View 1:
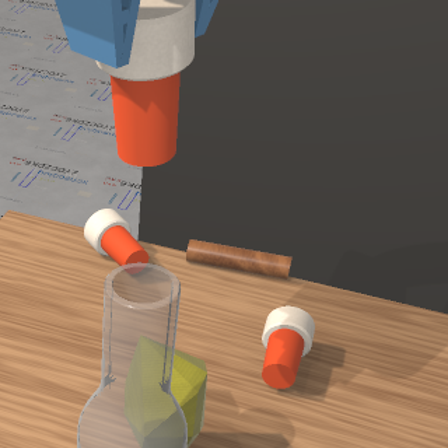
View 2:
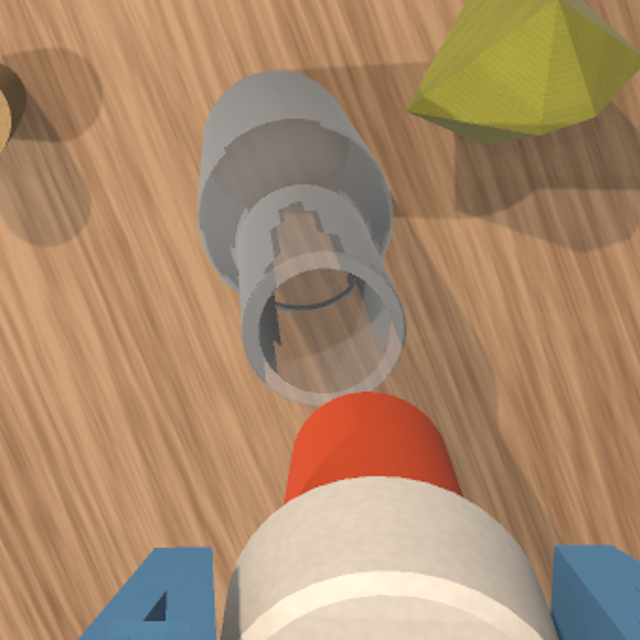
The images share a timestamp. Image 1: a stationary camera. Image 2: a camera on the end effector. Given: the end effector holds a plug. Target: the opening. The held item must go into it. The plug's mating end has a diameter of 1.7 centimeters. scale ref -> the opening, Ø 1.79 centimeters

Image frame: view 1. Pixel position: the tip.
(146, 150)
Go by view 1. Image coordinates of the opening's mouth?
(142, 284)
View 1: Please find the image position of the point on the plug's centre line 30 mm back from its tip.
(144, 41)
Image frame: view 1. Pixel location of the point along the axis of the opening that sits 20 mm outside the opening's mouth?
(146, 227)
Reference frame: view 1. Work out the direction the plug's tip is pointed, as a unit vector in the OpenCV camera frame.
[0.08, 0.73, 0.68]
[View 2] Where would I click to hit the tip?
(369, 465)
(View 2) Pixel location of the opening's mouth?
(324, 331)
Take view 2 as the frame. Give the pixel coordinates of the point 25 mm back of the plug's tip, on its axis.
(382, 614)
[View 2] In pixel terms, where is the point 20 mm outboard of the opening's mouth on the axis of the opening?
(339, 391)
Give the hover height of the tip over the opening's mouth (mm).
42.6 mm
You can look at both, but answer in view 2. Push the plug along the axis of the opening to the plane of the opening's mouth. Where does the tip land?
(328, 316)
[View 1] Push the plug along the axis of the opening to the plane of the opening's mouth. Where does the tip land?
(138, 280)
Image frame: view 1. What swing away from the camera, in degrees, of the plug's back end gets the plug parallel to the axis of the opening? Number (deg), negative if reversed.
+3
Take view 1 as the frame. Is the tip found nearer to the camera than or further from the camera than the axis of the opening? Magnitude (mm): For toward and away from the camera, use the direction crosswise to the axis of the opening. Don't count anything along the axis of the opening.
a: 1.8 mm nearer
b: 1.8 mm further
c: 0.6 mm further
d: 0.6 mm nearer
b
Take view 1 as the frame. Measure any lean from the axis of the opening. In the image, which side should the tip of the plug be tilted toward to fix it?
Left
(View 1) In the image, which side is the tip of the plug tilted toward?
Right
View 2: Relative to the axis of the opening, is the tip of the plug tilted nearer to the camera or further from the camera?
Further
